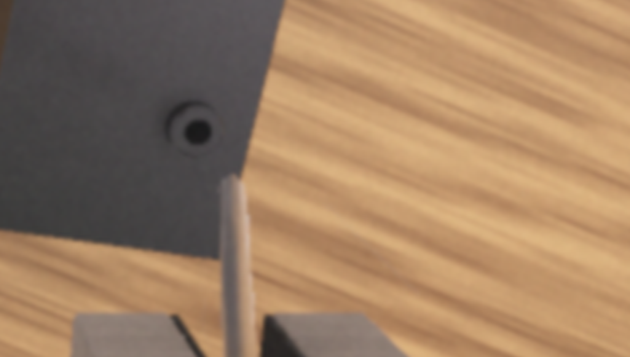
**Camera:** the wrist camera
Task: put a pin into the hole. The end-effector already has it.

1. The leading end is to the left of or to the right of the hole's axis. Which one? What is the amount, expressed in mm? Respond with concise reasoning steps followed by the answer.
Leading end at (231, 175), hole at (198, 132)
Gap along the axis ≈ 16.6 mm
Pushed straight in, it lands at (186, 129)
Its miss has a component of 11.8 px left
Scale that way ≈ 6.7 px/mm
Offset = 11.8 / 6.7 = 1.8 mm
Final answer: Left, 1.8 mm
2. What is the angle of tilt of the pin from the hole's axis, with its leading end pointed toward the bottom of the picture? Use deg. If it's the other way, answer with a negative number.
0
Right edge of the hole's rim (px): (212, 132)
